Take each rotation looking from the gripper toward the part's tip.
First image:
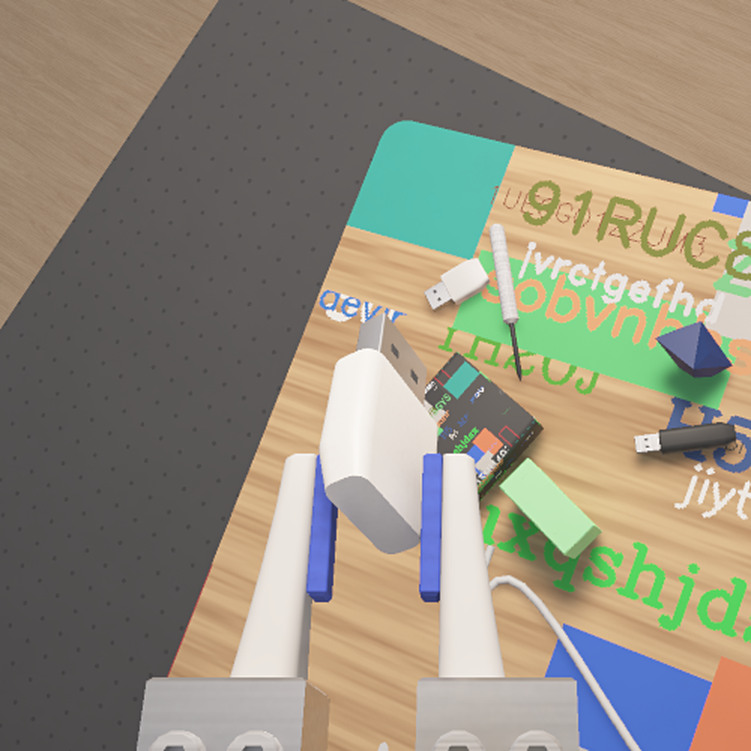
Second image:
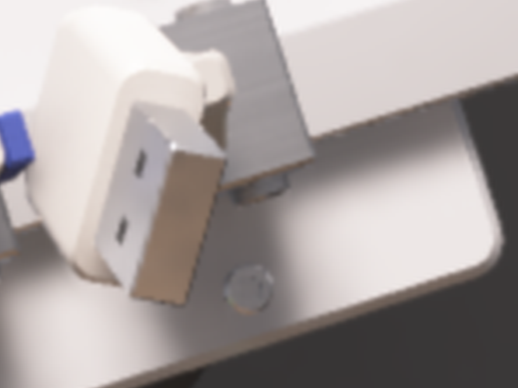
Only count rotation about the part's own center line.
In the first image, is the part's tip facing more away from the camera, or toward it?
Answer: away
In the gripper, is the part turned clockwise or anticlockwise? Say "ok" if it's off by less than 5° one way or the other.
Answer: anticlockwise
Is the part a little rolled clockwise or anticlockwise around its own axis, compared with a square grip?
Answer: anticlockwise
